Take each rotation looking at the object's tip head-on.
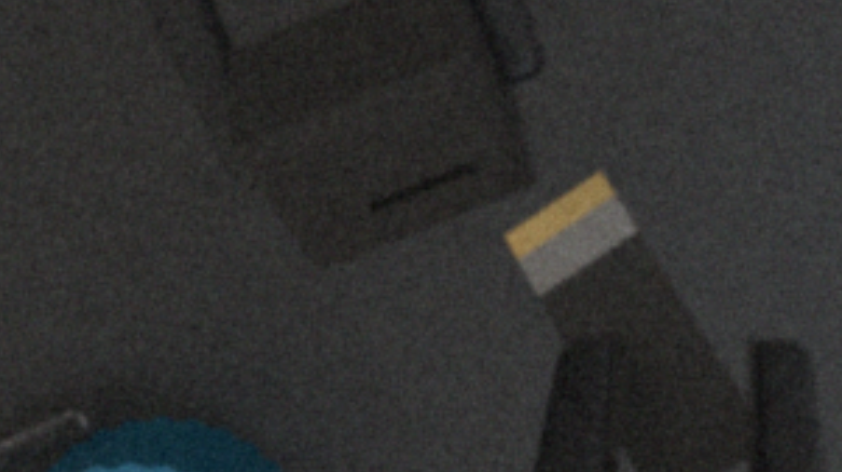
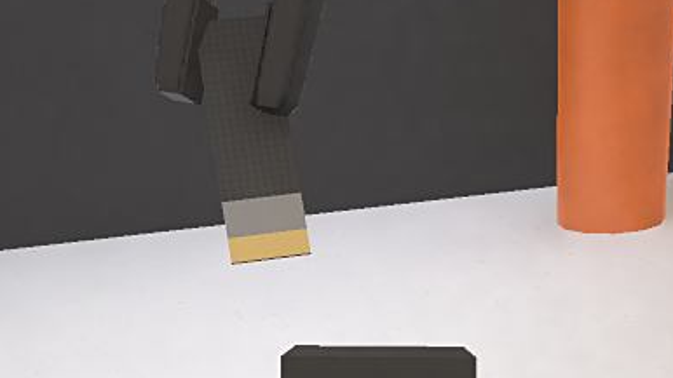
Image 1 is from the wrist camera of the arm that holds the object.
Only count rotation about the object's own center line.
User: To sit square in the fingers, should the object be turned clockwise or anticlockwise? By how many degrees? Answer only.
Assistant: anticlockwise, 23°

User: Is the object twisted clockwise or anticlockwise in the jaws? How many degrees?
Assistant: clockwise, 23°
